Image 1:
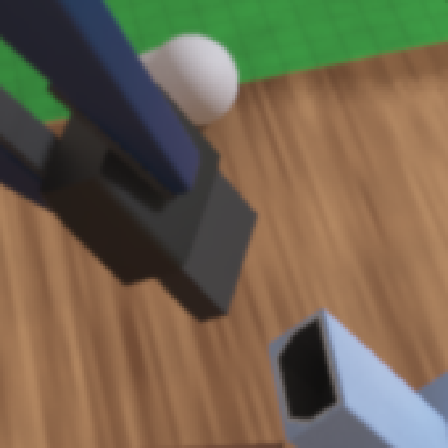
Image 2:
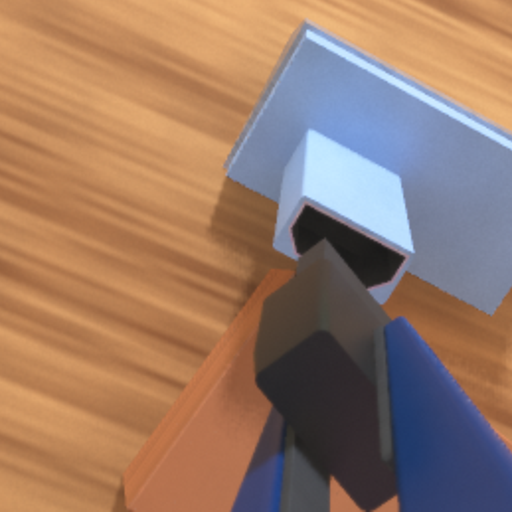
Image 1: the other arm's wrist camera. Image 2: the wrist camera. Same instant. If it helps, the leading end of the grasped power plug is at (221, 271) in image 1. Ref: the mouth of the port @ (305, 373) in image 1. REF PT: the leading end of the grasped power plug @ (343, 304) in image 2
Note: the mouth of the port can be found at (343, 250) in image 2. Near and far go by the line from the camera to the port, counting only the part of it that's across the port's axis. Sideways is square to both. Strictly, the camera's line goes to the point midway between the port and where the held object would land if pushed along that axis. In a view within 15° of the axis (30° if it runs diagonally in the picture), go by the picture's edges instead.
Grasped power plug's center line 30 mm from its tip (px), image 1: (115, 157)
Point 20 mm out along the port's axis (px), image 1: (238, 315)
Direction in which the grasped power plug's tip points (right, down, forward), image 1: [0.47, 0.54, 0.70]
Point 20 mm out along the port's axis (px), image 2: (344, 299)
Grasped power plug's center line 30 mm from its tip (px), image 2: (345, 394)
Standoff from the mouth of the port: 28.6 mm
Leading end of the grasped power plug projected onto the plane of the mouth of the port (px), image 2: (342, 233)
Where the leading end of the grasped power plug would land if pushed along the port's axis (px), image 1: (317, 356)
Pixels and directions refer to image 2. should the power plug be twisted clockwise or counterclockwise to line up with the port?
counterclockwise
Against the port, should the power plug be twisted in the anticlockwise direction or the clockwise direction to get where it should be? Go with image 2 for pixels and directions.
anticlockwise
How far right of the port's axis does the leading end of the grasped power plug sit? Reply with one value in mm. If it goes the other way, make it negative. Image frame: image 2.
-0.2
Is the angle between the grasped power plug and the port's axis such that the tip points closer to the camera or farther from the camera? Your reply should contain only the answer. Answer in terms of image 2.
Farther
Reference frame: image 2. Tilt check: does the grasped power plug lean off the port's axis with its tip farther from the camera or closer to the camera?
Farther
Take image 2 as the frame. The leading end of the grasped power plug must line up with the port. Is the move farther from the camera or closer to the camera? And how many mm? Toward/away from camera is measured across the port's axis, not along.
Farther, 4.0 mm
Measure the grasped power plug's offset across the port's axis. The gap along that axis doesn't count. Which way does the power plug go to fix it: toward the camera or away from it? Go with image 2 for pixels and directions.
Away from the camera, 4.0 mm.
